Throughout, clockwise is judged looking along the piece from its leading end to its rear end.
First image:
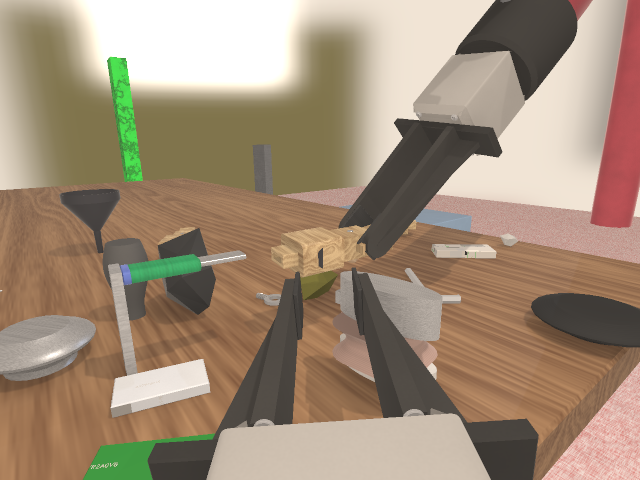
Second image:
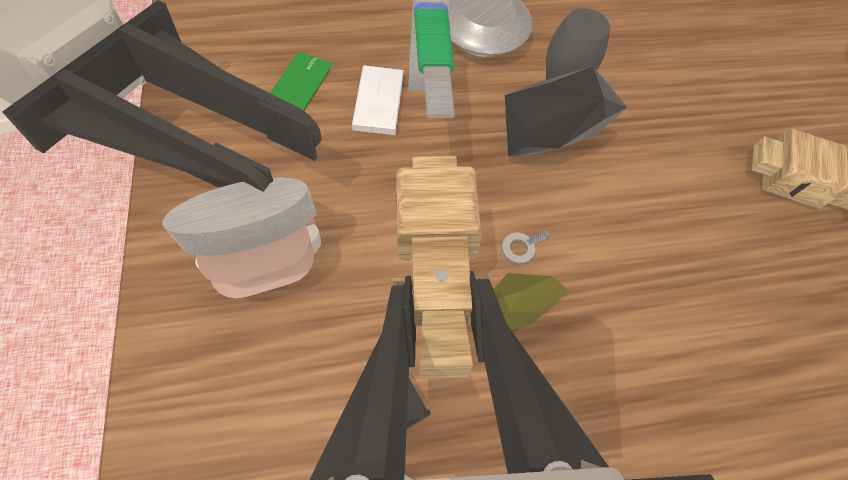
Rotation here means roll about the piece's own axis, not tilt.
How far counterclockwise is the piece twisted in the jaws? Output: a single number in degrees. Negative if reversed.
4
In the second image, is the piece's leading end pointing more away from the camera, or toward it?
Away
